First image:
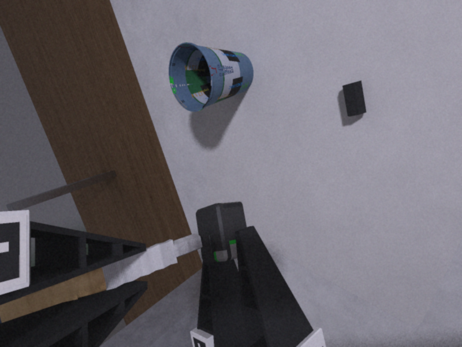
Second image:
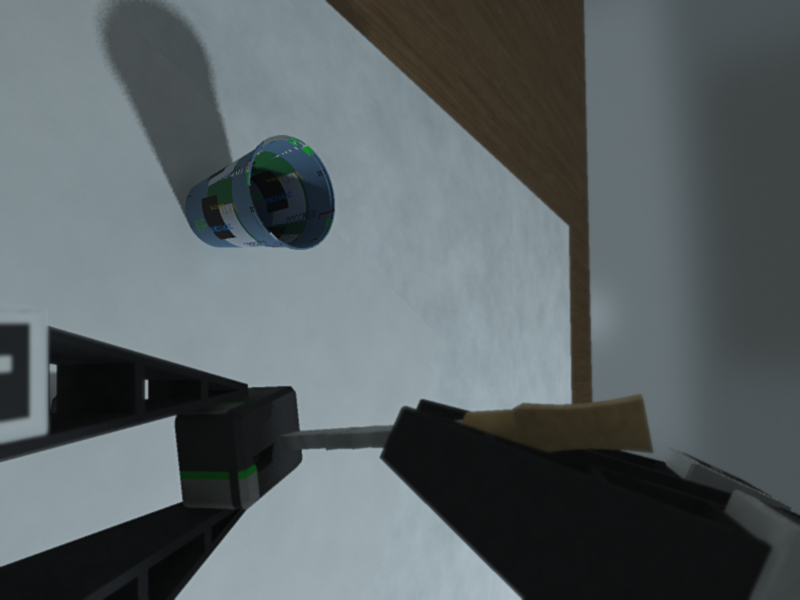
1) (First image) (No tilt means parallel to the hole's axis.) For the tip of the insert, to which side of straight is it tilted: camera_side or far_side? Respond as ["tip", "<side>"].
["tip", "camera_side"]

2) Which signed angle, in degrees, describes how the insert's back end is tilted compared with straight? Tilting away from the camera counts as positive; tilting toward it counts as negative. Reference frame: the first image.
+6°

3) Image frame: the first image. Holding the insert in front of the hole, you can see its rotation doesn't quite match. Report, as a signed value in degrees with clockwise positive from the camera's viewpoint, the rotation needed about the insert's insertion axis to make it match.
-9 degrees

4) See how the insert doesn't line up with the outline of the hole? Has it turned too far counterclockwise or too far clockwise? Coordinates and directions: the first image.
clockwise

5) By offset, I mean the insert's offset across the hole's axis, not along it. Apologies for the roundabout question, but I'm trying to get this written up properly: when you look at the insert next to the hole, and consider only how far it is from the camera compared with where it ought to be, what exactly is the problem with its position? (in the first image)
It's too far from the camera

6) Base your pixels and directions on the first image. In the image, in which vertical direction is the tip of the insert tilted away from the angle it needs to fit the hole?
Up

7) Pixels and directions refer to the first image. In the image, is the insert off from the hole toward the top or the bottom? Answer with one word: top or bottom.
top

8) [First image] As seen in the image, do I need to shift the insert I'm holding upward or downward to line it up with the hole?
downward

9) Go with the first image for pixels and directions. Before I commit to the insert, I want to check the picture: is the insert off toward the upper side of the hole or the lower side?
It's off toward the upper side in the picture.
